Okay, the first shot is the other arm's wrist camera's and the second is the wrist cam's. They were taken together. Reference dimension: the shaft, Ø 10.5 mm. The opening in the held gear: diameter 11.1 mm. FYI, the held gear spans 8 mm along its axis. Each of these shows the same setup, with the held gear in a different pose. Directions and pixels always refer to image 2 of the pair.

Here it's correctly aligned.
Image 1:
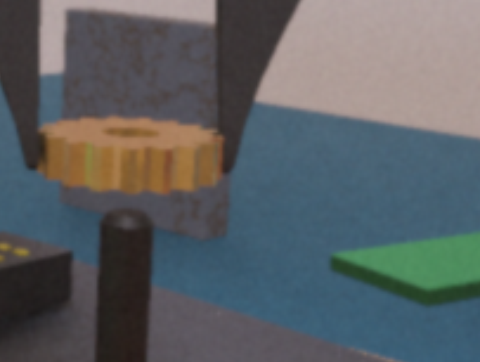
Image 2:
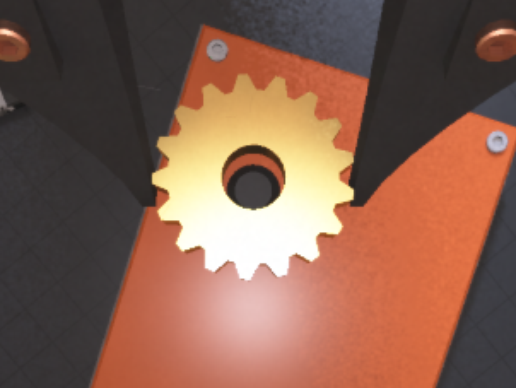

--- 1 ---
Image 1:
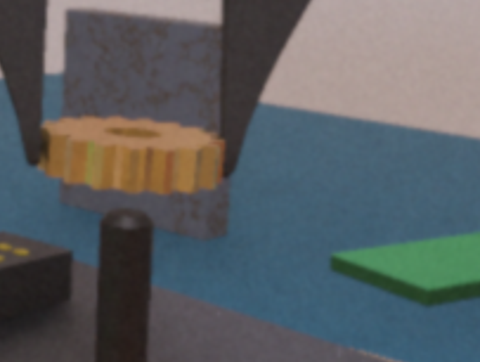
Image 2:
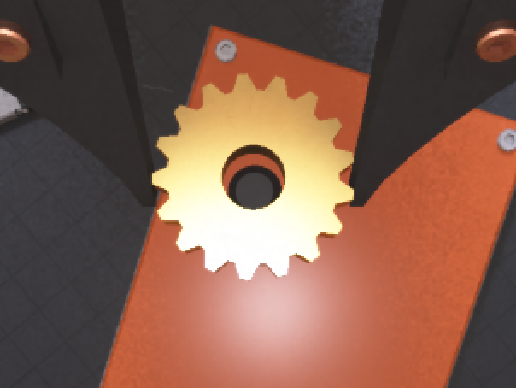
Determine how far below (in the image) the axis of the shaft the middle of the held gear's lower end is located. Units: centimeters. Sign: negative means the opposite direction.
-0.01

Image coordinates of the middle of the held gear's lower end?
(253, 184)

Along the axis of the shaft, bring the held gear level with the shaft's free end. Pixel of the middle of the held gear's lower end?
(254, 190)

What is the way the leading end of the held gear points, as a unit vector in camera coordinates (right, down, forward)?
[0.00, -0.06, 1.00]

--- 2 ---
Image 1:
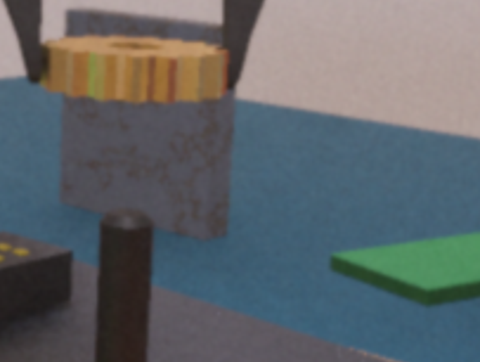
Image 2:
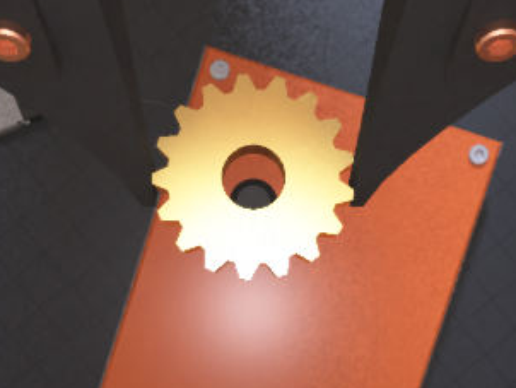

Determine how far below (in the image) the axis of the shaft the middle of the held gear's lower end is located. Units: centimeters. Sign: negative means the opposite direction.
-0.01

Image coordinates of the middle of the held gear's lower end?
(253, 184)

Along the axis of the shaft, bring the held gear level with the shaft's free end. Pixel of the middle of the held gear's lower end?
(253, 202)

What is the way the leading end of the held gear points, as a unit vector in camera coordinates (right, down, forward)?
[0.00, -0.06, 1.00]

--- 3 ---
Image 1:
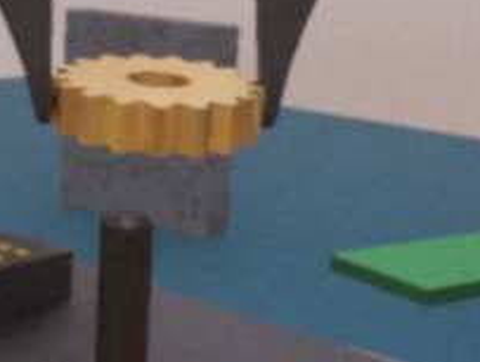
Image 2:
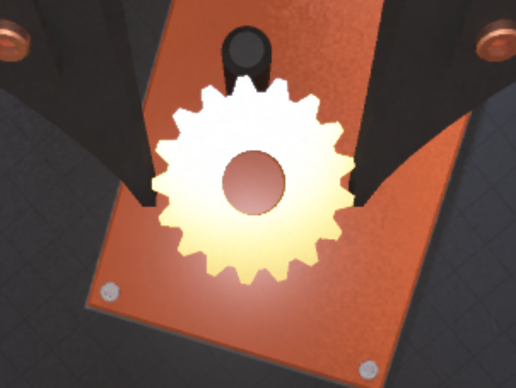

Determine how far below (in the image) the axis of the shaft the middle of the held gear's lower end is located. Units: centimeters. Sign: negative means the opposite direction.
2.97

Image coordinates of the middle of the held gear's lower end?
(253, 183)

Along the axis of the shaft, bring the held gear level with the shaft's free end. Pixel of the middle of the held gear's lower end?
(252, 196)

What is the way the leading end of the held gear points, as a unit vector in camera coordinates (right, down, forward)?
[-0.02, -0.20, 0.98]
